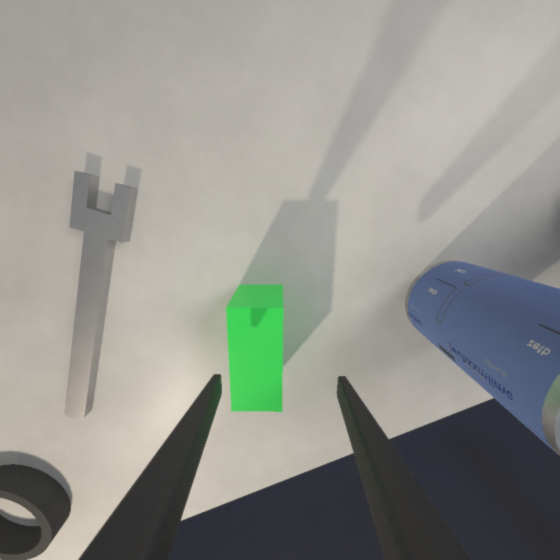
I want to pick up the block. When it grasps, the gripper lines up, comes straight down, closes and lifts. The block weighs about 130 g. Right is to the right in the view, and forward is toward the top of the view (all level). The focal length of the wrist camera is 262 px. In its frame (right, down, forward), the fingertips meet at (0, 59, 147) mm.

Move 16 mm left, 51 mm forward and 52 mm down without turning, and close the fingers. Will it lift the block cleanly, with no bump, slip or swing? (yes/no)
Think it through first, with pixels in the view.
Open fingertips: (211, 273) and (303, 274)
Their height above the table: 23 mm
Way in: clear.
Between the pads: nothing. They close 7 mm to the side of it.
Answer: no
